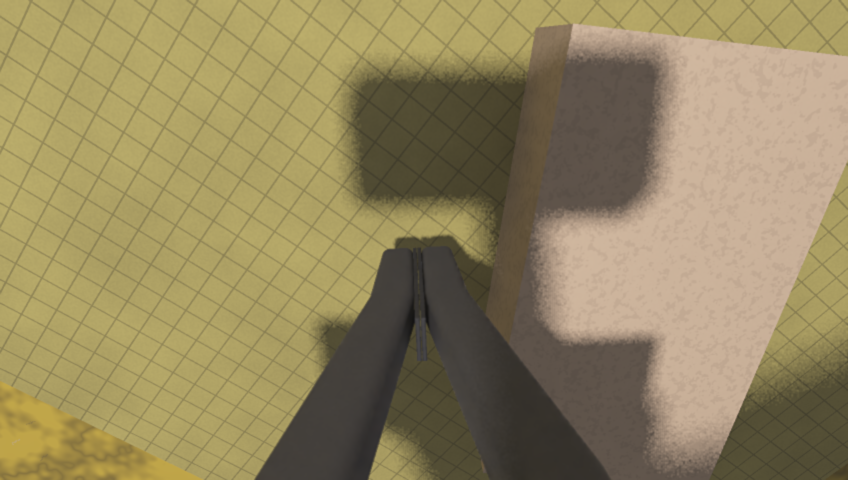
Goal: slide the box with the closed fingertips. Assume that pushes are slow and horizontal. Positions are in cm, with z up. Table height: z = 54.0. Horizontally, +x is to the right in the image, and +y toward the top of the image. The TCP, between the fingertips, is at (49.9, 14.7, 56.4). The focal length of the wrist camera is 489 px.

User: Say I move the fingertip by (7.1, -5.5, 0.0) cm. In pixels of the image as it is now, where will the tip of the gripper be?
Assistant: (627, 407)

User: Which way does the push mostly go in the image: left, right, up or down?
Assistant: right

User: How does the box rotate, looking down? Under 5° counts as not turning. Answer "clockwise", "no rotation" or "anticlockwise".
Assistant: anticlockwise

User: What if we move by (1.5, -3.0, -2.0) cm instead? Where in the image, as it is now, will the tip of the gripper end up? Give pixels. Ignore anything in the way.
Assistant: (458, 316)

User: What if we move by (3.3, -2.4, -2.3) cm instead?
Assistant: (509, 295)

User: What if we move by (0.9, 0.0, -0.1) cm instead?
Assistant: (446, 263)

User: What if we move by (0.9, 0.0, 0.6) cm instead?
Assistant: (450, 273)
